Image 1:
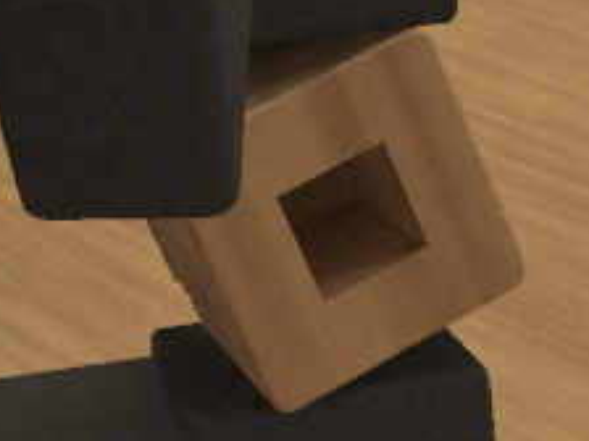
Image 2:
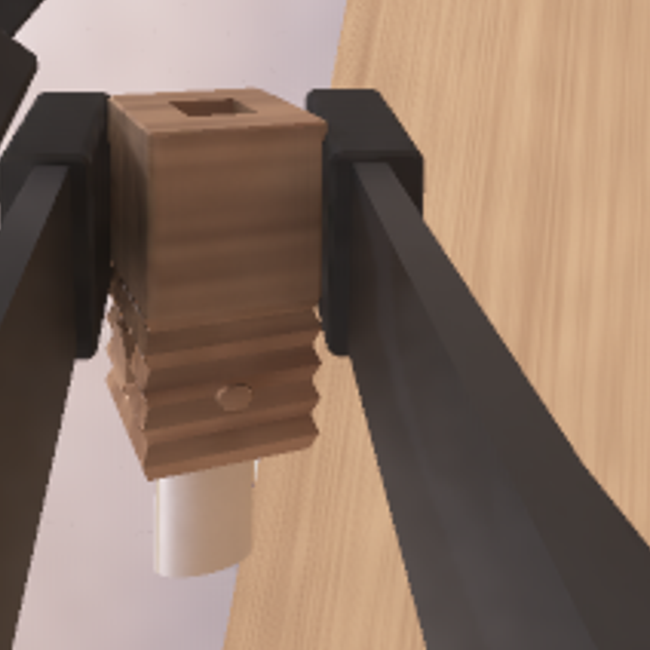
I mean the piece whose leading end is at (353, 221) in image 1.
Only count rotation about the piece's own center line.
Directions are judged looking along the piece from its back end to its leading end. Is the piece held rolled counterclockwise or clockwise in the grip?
Clockwise

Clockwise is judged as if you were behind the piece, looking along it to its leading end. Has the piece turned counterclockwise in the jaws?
No
